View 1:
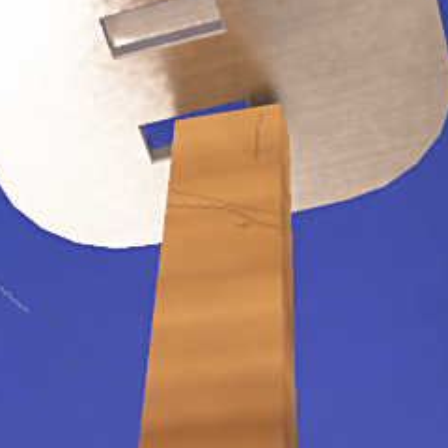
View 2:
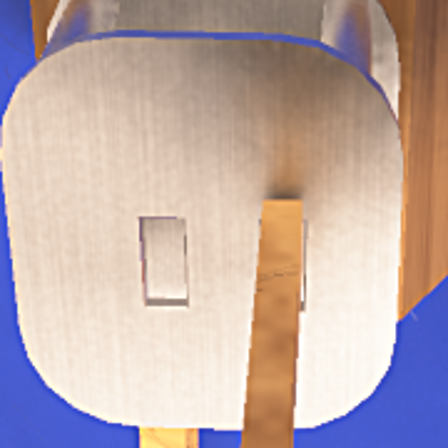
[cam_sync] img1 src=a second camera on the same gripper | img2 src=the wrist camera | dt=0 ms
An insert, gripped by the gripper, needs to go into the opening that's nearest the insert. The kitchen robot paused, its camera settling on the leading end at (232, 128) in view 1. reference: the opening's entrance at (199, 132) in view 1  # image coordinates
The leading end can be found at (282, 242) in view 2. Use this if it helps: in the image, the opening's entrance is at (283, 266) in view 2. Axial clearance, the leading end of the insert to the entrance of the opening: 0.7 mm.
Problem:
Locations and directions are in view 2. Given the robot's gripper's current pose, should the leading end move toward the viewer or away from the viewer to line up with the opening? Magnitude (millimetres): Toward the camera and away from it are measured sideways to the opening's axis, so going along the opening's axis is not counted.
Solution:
away, 3 mm
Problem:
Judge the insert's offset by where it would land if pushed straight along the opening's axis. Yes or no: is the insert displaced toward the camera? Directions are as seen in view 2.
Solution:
Yes
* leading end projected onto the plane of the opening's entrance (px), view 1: (231, 124)
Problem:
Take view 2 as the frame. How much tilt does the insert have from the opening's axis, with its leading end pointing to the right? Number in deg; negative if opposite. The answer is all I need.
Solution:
-1
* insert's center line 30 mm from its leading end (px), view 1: (219, 421)
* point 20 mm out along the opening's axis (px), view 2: (272, 377)
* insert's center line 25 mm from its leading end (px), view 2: (270, 412)
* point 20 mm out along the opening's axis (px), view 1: (214, 298)
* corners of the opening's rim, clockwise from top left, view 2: (262, 221), (304, 222), (303, 310), (263, 309)
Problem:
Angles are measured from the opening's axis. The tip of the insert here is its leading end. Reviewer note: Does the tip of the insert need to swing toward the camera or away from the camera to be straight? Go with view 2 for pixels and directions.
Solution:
The tip needs to swing 6° away from the camera.
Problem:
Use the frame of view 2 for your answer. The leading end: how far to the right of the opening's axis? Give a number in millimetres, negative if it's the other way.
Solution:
0
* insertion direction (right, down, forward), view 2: [0.03, -0.57, 0.82]
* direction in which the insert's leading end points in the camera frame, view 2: [0.02, -0.66, 0.75]
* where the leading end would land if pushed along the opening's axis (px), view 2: (283, 239)
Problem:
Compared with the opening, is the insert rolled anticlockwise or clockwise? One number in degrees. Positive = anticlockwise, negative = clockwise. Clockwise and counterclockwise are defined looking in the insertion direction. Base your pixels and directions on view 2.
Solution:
-1
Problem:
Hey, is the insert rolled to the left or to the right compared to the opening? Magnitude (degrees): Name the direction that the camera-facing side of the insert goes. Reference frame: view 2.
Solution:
right, 1°
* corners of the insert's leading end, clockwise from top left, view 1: (175, 120), (279, 103), (289, 137), (186, 153)
